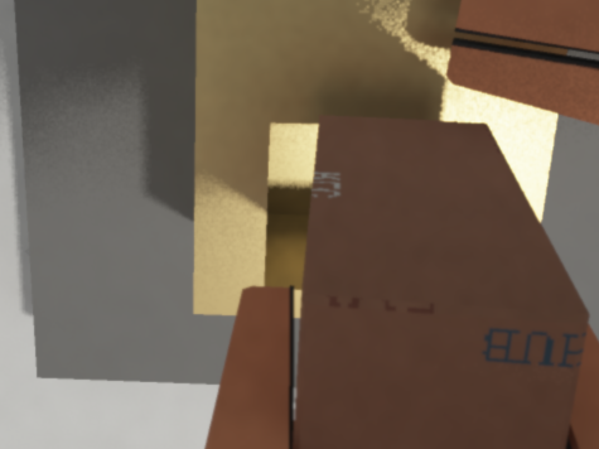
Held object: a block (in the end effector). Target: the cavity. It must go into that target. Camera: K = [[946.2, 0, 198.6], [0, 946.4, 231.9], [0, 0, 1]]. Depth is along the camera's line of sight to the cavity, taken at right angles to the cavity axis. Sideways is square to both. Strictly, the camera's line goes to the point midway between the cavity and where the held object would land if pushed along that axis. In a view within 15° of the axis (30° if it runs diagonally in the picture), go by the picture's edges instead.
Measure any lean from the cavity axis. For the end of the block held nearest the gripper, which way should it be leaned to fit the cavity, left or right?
right
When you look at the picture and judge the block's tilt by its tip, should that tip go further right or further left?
The tip should go further left.
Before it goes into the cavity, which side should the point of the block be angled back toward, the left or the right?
It should be angled back toward the left.
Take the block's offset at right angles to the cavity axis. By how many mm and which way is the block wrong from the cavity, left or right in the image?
7 mm right
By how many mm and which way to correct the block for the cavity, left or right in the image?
7 mm left
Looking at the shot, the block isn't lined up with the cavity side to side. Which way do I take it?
Left
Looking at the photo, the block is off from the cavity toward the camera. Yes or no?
Yes
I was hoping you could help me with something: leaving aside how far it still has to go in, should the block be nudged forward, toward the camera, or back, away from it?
back
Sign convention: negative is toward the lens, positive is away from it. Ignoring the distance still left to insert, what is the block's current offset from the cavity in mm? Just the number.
-5
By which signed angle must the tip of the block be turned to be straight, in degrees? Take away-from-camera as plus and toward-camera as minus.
-2°
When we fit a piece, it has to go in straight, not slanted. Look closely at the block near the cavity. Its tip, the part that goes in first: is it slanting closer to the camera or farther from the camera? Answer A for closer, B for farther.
B
